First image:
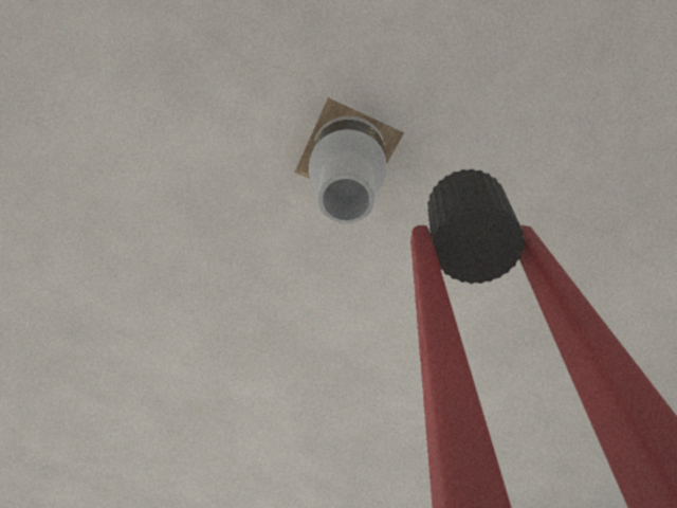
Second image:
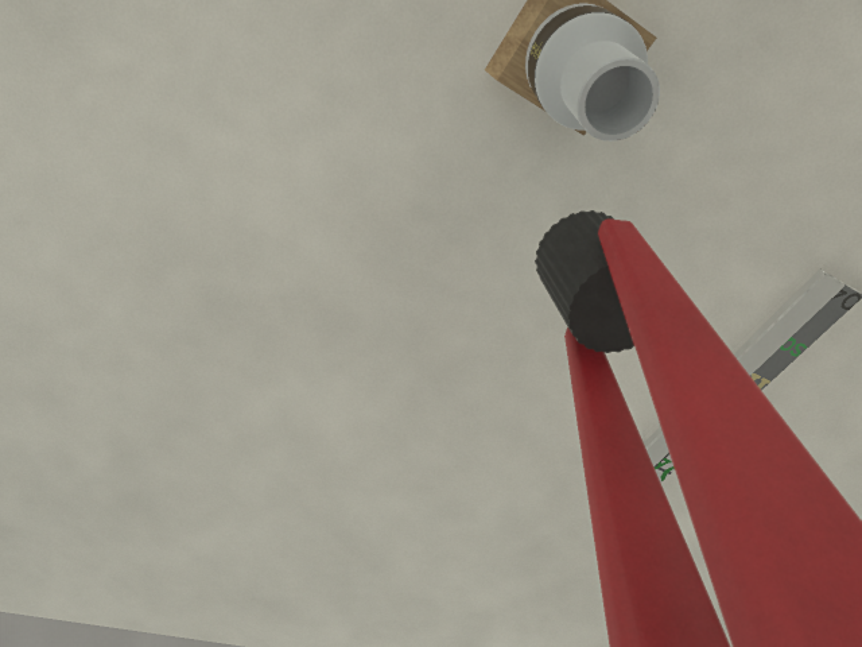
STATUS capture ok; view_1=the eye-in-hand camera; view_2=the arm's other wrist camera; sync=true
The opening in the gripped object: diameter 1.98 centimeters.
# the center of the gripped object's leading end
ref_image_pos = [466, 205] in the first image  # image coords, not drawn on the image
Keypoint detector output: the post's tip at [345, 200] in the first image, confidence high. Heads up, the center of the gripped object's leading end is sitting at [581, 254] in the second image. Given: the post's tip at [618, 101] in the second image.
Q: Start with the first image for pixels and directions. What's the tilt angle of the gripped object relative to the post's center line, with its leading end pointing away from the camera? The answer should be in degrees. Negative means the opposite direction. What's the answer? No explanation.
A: 5

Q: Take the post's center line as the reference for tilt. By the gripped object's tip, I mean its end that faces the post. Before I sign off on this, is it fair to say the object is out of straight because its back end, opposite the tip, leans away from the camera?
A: No

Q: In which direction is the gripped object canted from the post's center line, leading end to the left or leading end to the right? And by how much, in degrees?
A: right, 3 degrees

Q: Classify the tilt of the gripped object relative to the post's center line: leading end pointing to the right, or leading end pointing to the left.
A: right
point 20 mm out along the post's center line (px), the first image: [343, 233]
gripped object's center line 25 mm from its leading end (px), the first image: [476, 243]
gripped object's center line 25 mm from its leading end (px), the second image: [618, 304]
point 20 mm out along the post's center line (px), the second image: [649, 131]
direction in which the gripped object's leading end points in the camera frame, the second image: [-0.13, -0.52, 0.85]
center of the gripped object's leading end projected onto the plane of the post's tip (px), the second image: [578, 249]
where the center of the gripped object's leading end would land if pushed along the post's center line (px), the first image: [464, 200]

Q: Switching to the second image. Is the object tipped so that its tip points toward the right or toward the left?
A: Its tip points toward the left.

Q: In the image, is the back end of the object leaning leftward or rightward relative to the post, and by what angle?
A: Rightward, 5°
